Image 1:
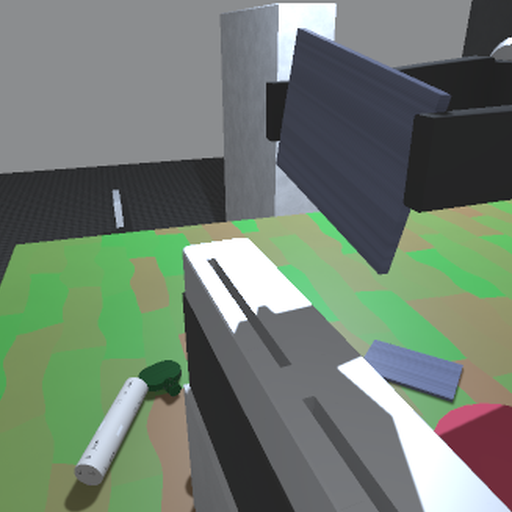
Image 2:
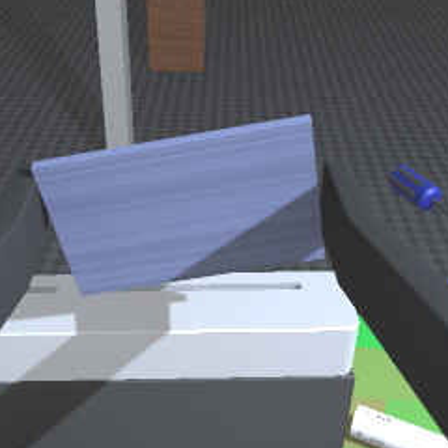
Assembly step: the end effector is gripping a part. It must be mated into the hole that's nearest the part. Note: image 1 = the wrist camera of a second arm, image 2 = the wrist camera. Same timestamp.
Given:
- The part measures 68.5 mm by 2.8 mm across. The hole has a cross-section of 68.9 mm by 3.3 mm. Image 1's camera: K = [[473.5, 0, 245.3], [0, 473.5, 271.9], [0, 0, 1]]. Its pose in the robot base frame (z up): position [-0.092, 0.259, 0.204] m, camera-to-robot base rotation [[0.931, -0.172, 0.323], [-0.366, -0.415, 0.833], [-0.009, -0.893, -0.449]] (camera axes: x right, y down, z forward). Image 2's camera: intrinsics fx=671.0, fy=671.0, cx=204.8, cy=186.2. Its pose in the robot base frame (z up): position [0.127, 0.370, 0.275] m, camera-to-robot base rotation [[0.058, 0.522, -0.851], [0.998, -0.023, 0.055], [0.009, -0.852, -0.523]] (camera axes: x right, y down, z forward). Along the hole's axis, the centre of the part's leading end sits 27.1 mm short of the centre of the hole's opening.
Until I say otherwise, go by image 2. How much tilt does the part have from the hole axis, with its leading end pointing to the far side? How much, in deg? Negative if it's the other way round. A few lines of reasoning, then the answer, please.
Leading end at [201, 274]
30 mm back along its center line: [180, 188]
If it were straight, that would be at [202, 182]
The difference has a component of 4.3 px to the near side
At about 2.05 px/mm, that's 4.3 / 2.05 = 2.1 mm
Its back end leans asin(2.1 / 30) = 4° that way, so its leading end points to the far side
So: 4
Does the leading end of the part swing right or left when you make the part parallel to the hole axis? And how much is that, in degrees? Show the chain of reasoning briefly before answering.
Leading end at [201, 274]
30 mm back along its center line: [180, 188]
If it were straight, that would be at [202, 182]
The difference has a component of 21.6 px left
At about 3.93 px/mm, that's 21.6 / 3.93 = 5.5 mm
Its back end leans asin(5.5 / 30) = 11° that way, so its leading end points right
So: Left, 11°
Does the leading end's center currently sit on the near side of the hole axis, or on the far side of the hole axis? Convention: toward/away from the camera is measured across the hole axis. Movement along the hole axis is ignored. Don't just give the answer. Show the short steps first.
Image 2: leading end at [201, 274], hole at [198, 287]
Image 1: leading end at [322, 209], hole at [241, 302]
Let g be the gap along the axis, d the offset away from image 2's camera, and s the offset to the right in image 2
s ≈ 0.9 mm
In image 2 it looks 3.5 mm out along the axis: 0.77 g + 0.64 d = 3.5
In image 1 it looks 25.3 mm across the axis (right is positive): -0.95 d - 0.3 s = 25.3
Solving: g = 26.9 mm, d = -26.9 mm
So: Near side
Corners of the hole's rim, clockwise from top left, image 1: [206, 259], [214, 258], [292, 364], [280, 367]
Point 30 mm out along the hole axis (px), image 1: [239, 211]
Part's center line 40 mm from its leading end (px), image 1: [354, 72]
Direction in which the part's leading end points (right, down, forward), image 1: [-0.11, 0.81, 0.58]
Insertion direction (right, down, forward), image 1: [0.01, 0.89, 0.45]
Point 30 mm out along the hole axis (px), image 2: [198, 212]
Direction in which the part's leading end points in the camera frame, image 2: [0.17, 0.80, 0.57]
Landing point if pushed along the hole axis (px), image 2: [200, 345]
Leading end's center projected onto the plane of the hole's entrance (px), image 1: [316, 287]
